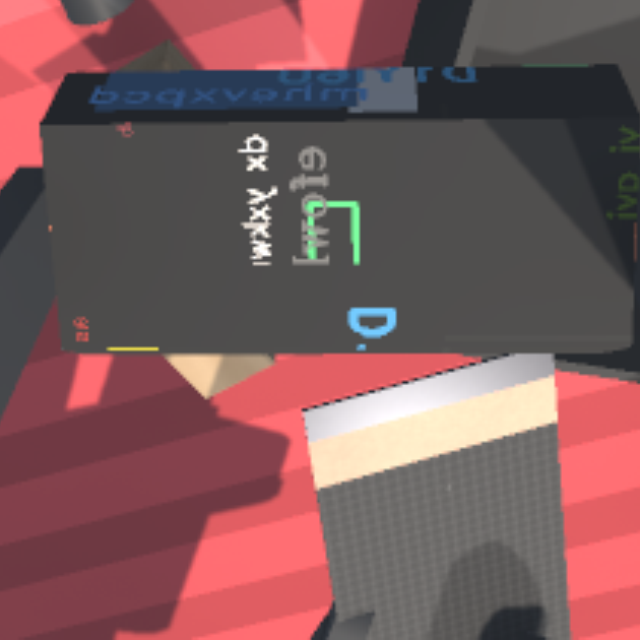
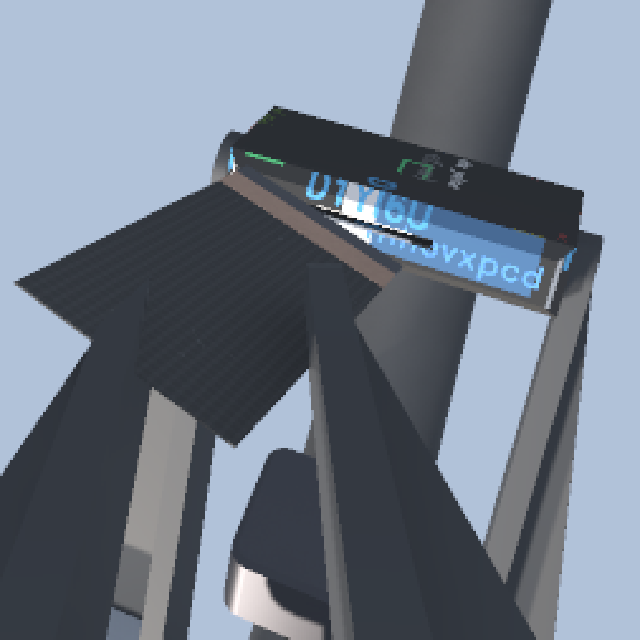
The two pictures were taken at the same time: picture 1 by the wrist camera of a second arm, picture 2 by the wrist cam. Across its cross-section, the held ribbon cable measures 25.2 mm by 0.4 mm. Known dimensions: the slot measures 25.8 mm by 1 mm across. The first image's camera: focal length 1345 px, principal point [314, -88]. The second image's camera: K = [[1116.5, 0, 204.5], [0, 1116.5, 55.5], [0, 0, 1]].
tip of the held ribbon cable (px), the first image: [429, 375]
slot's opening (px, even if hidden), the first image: [412, 326]
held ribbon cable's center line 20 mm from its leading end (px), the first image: [446, 526]
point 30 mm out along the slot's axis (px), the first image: [415, 589]
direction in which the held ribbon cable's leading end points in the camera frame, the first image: [-0.12, -0.91, -0.40]
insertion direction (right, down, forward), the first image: [-0.03, -0.96, -0.29]
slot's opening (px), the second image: [343, 218]
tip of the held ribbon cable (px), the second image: [322, 215]
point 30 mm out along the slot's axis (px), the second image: [282, 312]
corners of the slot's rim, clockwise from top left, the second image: [260, 190], [431, 241], [430, 248], [259, 196]
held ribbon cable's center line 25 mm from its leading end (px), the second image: [255, 264]
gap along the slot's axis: 8 mm
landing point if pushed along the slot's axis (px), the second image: [336, 196]
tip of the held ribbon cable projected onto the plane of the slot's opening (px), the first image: [428, 307]
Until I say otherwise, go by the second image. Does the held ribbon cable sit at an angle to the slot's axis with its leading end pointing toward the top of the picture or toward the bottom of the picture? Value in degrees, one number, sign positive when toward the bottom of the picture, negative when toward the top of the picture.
8.0
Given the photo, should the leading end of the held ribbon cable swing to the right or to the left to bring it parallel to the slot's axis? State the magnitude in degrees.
3.6° left
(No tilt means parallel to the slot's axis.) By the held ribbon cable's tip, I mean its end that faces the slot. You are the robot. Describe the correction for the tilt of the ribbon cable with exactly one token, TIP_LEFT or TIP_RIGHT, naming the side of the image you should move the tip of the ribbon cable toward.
TIP_LEFT
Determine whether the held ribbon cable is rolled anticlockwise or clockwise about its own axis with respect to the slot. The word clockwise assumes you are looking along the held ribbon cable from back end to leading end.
clockwise
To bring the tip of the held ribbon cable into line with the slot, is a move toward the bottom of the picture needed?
yes
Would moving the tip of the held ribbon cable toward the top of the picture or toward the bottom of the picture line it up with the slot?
down
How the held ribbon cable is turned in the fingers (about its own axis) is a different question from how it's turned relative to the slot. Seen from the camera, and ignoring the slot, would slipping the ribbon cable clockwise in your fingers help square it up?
No
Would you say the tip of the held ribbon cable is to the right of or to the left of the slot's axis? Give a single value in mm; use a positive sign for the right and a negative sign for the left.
-1
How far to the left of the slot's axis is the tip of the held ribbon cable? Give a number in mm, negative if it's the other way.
1
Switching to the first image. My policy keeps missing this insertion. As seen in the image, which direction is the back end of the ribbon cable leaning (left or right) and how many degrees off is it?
Right, 4.6 degrees
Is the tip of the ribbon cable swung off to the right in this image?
No.
